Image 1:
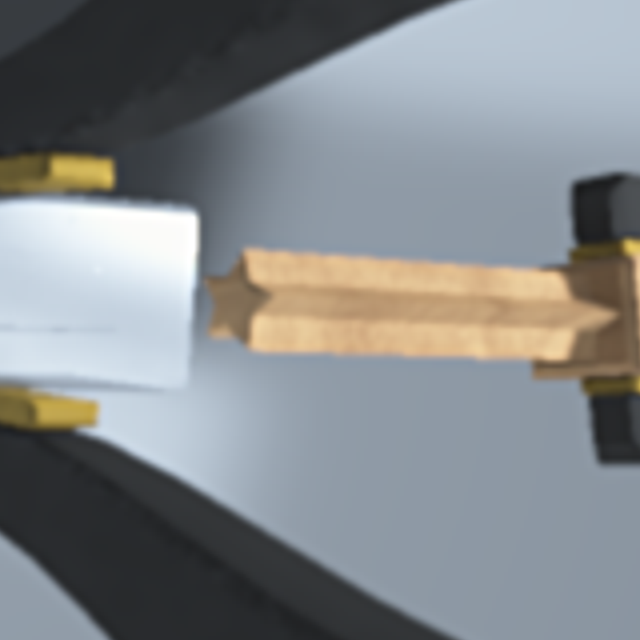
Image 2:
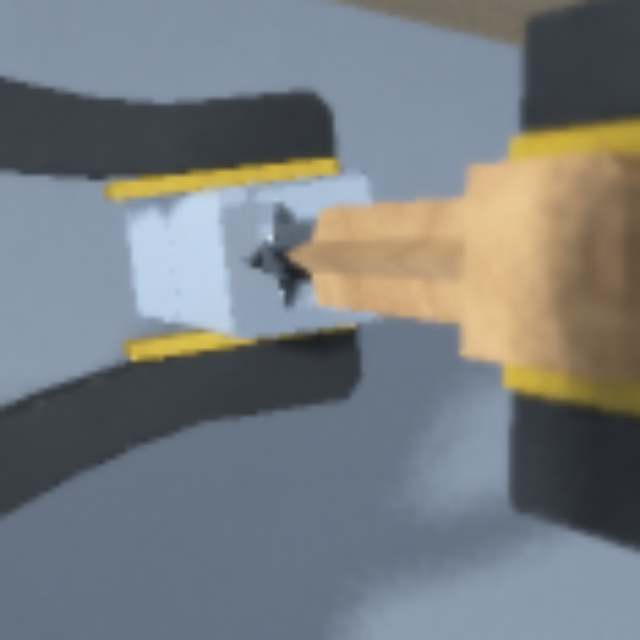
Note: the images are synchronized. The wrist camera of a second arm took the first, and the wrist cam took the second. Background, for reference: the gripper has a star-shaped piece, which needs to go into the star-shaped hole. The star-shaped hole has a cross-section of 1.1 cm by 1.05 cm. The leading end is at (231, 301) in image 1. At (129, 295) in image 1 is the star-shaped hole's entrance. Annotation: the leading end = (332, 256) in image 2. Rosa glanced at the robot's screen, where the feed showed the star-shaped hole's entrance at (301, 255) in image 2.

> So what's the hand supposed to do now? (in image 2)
Roll the star-shaped piece 9° anticlockwise, as seen from its tail end. Then slide it straight in.
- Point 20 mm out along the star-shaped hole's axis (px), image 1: (304, 305)
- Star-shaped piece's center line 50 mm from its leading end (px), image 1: (597, 319)
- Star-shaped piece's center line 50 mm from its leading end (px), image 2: (567, 264)
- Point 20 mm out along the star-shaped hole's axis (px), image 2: (365, 257)
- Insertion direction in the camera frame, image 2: [-0.33, 0.01, 0.95]
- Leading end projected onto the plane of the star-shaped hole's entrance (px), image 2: (299, 255)
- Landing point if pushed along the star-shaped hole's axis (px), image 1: (130, 296)
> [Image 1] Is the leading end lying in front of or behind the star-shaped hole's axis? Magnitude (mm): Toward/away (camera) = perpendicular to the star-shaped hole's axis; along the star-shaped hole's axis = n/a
0 mm
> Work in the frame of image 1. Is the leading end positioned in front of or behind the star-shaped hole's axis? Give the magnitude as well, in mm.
0 mm
